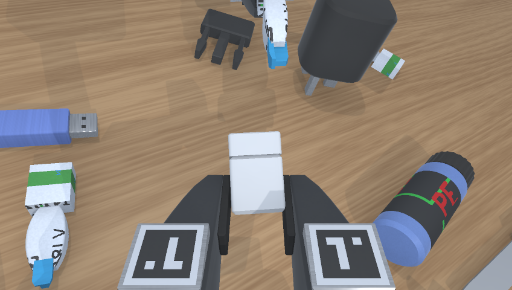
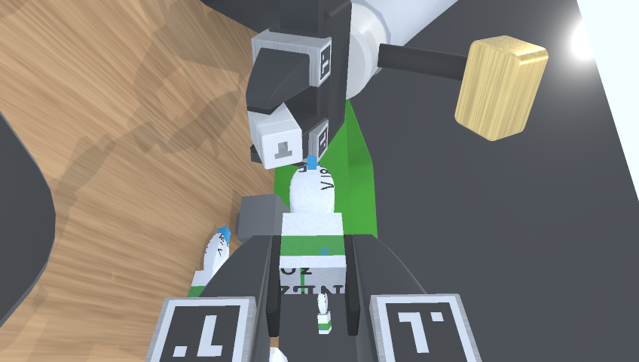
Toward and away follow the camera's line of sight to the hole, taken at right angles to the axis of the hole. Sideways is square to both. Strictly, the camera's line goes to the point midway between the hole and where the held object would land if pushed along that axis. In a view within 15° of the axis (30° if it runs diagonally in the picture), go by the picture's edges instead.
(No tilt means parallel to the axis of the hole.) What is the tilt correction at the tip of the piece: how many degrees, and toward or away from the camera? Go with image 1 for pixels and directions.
19.6° away from the camera
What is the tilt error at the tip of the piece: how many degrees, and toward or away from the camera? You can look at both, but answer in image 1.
19.6° toward the camera
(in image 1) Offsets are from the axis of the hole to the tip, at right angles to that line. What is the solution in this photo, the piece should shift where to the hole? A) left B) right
A
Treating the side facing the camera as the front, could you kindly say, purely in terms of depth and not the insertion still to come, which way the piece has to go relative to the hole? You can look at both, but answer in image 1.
Toward the back
